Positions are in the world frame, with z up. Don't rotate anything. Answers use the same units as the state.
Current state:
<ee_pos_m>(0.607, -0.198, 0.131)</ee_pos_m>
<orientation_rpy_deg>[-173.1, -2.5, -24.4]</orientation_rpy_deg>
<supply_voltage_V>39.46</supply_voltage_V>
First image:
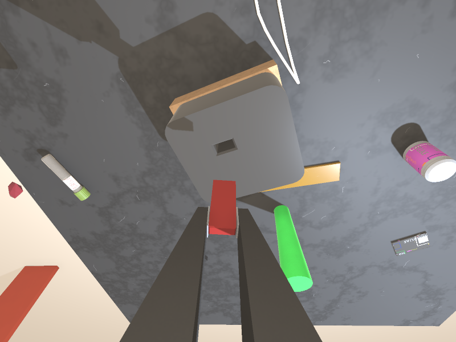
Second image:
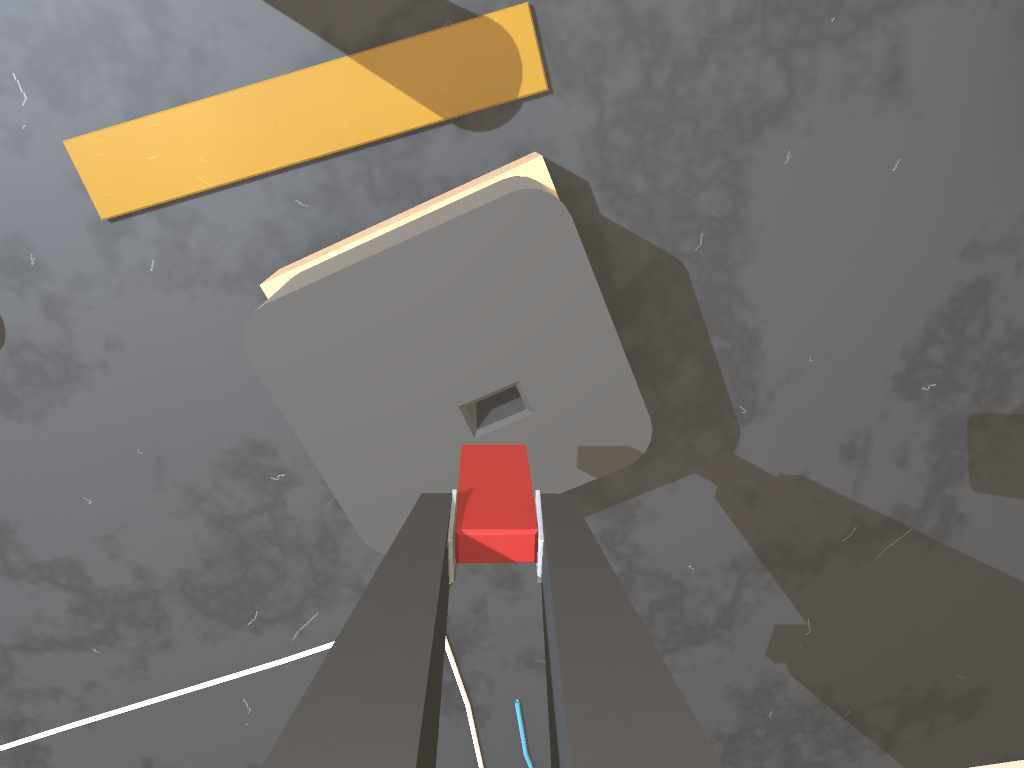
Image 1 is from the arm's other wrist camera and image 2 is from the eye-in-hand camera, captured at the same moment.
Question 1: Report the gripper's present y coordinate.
-0.198
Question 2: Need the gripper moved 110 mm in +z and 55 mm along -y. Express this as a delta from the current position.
(0.000, -0.055, 0.110)
